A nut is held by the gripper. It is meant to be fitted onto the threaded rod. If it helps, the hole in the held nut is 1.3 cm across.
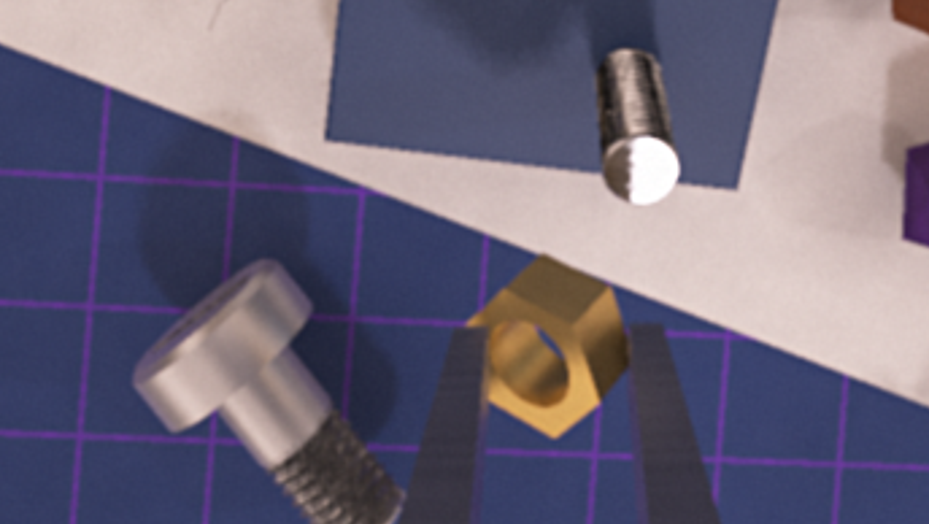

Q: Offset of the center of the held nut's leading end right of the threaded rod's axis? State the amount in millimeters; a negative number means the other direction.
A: -12.0
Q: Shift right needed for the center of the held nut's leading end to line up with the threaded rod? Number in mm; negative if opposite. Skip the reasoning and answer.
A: 12.0
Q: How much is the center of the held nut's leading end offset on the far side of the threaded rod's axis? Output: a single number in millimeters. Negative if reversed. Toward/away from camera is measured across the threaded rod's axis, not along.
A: 14.9
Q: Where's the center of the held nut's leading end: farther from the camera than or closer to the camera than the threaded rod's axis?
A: Farther
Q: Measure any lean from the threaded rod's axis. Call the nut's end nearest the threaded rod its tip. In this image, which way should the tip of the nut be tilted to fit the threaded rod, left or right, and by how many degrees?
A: Left, 31.7 degrees
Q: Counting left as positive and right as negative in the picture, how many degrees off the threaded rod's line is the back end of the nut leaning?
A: 31.7°
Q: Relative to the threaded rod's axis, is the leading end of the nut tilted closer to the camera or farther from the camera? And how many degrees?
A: Farther, 2.8°
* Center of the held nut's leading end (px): [568, 322]
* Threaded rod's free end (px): [640, 171]
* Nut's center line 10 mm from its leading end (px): [530, 363]
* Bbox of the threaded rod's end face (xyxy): [602, 136, 678, 204]
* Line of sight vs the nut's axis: 46.8°
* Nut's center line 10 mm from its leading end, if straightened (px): [569, 370]
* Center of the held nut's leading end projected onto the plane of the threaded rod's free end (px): [567, 262]
